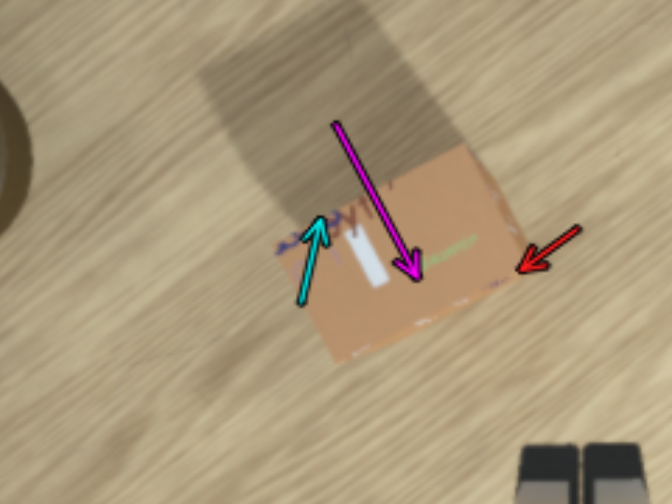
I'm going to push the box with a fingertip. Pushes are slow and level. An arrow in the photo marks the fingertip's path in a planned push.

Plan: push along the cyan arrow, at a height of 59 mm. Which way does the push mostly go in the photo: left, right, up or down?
up

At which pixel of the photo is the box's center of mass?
(426, 257)

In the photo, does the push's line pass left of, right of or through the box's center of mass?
Left of it

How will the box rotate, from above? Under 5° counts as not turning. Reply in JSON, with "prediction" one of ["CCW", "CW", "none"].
{"prediction": "CW"}
